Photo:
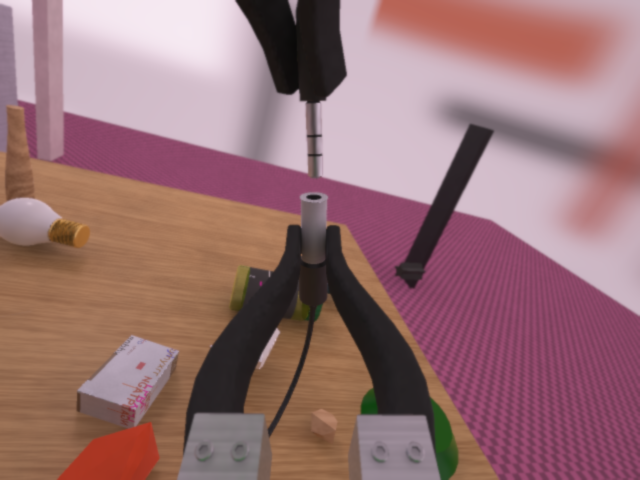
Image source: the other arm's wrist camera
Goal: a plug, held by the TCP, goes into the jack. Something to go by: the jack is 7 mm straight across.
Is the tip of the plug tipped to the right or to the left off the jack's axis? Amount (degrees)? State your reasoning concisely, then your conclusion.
Tip at [315, 177]
30 mm back along its center line: [313, 101]
If it were straight, that would be at [316, 101]
The difference has a component of 3.4 px to the left
At about 2.59 px/mm, that's 3.4 / 2.59 = 1.3 mm
Its tail end leans asin(1.3 / 30) = 2° that way, so its tip points to the right
So: Right, 2°
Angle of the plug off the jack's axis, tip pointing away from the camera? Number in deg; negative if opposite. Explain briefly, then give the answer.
If it were straight, the plug would be seen about 73° from end-on
It's seen about 80° from end-on
Its tail end leans 80 - 73 = 7° further from the camera, so its tip points nearer to the camera
So: -7
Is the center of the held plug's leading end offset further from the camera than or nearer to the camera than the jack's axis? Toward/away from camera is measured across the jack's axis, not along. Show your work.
Tip at [315, 177], jack at [313, 197]
Gap along the axis ≈ 9.6 mm
Pushed straight in, it lands at [315, 198]
Its miss has a component of 1.6 px nearer to the camera
Scale that way ≈ 0.82 px/mm
Offset = 1.6 / 0.82 = 2.0 mm
So: Nearer
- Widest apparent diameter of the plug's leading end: 10 px
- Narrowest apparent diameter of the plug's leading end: 2 px
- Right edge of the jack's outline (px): [321, 197]
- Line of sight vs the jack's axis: 69°
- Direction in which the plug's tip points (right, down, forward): [0.03, 0.94, 0.34]
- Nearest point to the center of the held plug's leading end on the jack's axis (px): [314, 176]
